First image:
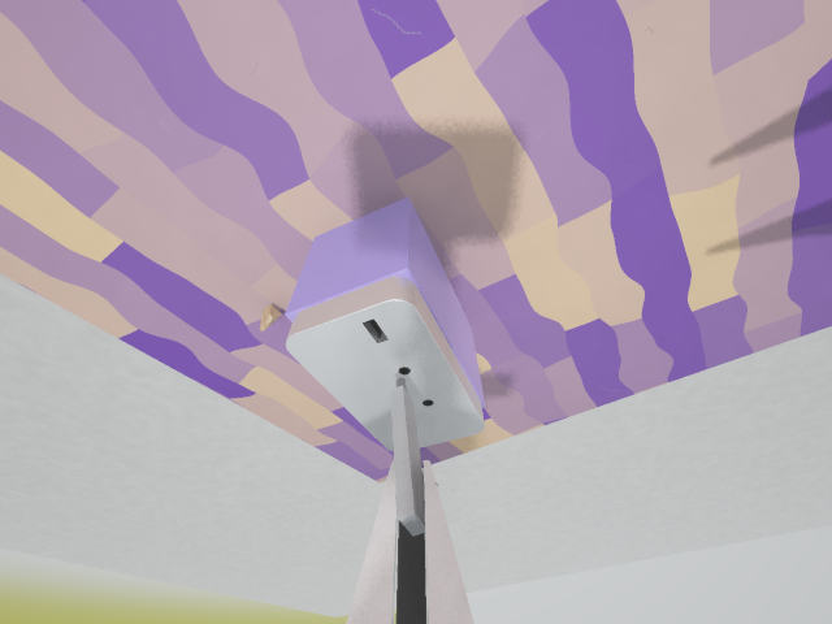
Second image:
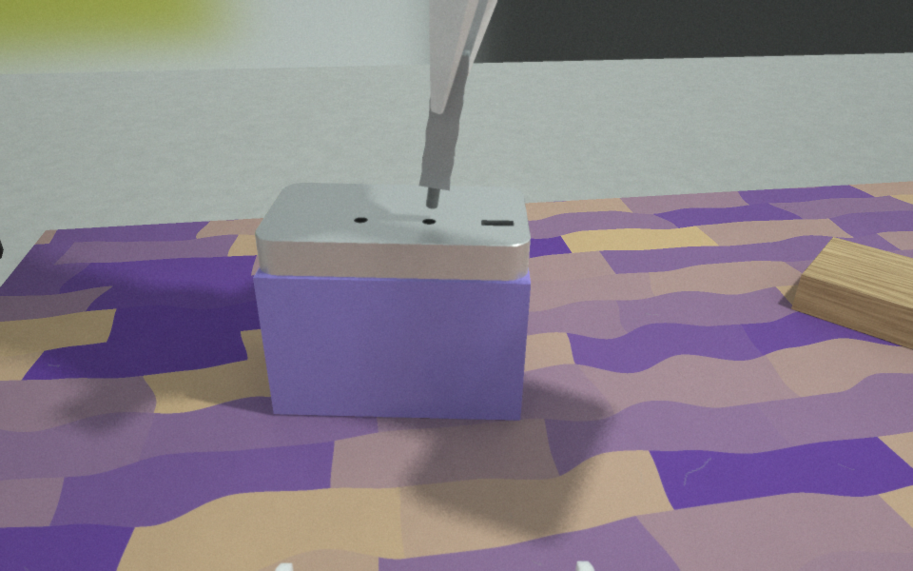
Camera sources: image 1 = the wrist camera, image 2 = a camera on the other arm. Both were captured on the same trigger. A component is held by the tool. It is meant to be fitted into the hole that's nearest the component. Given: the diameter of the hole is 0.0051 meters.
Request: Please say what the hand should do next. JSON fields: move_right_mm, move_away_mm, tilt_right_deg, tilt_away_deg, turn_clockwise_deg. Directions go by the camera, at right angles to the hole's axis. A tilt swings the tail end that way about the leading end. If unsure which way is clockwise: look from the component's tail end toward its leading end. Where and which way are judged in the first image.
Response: {"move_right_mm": 1.5, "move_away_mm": 0.4, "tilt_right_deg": -4, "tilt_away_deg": 11, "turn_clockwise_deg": 0}
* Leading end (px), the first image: [400, 381]
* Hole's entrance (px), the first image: [404, 370]
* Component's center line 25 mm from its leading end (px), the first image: [405, 427]
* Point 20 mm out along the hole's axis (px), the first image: [403, 409]
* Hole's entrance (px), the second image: [429, 221]
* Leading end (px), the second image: [431, 205]
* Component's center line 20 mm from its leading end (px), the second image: [438, 160]
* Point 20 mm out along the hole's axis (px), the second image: [428, 172]
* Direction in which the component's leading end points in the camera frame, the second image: [-0.14, 0.77, 0.62]
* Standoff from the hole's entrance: 6.2 mm
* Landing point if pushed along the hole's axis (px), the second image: [431, 220]
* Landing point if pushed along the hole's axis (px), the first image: [401, 370]
